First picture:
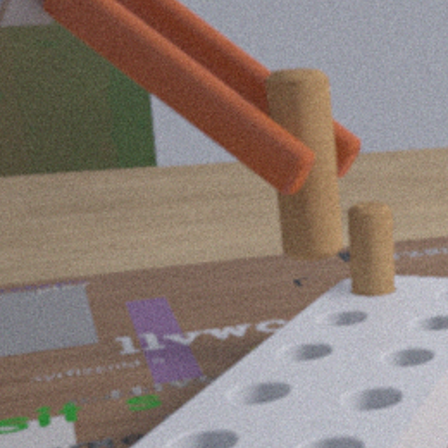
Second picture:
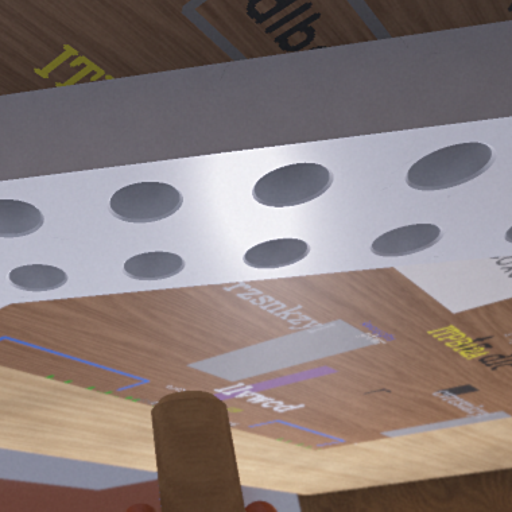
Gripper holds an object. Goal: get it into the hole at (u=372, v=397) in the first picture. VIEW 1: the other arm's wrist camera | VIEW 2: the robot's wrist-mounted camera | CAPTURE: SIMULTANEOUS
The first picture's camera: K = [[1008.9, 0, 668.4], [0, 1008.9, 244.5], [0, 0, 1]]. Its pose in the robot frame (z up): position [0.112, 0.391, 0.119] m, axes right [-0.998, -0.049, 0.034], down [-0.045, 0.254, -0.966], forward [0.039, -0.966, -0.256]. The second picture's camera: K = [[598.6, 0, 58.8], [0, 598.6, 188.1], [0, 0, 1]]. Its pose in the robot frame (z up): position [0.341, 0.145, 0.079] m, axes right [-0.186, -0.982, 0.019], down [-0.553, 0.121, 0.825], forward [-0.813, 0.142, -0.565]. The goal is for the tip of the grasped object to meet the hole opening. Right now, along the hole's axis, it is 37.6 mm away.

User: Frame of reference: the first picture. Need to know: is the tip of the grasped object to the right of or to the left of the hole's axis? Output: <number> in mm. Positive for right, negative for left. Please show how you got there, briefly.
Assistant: Tip at (313, 255), hole at (372, 397)
Gap along the axis ≈ 37.6 mm
Pushed straight in, it lands at (321, 389)
Its miss has a component of 50.2 px left
Scale that way ≈ 3.93 px/mm
Offset = 50.2 / 3.93 = 12.8 mm
Final answer: -12.8

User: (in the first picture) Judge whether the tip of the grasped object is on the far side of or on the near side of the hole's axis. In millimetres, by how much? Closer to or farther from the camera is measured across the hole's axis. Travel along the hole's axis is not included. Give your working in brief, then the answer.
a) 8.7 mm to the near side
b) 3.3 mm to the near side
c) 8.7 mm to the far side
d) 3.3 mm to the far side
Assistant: The first picture: tip at (313, 255), hole at (372, 397)
The second picture: tip at (187, 399), hole at (153, 266)
Let g be the gap along the axis, d the offset away from the first picture's camera, and s the offset to the right in the first picture
s ≈ -12.8 mm
In the first picture it looks 37.9 mm out along the axis: 0.92 g + 0.39 d + 0.01 s = 37.9
In the second picture it looks 3.5 mm across the axis (right is positive): 0.93 d + 0.36 s = 3.5
Solving: g = 37.6 mm, d = 8.7 mm
Final answer: c

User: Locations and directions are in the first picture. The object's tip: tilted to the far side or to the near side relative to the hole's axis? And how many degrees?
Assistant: near side, 1 deg

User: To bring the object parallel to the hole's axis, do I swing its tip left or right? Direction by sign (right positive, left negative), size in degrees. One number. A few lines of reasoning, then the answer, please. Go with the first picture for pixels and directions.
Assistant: Tip at (313, 255)
30 mm back along its center line: (303, 141)
If it were straight, that would be at (307, 141)
The difference has a component of 3.9 px left
At about 4.19 px/mm, that's 3.9 / 4.19 = 0.9 mm
Its rear end leans asin(0.9 / 30) = 2° that way, so its tip points right
Final answer: -2
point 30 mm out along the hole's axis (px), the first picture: (367, 290)
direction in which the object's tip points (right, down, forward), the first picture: [0.00, 0.97, 0.25]
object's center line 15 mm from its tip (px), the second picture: (198, 480)
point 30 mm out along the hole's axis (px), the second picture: (167, 383)
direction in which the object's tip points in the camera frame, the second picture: [-0.02, -0.80, 0.59]
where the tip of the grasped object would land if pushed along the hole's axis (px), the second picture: (164, 236)

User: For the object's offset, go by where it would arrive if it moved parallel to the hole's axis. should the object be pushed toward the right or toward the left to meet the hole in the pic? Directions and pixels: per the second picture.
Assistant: toward the left

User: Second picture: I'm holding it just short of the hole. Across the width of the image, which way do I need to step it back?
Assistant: To the left.
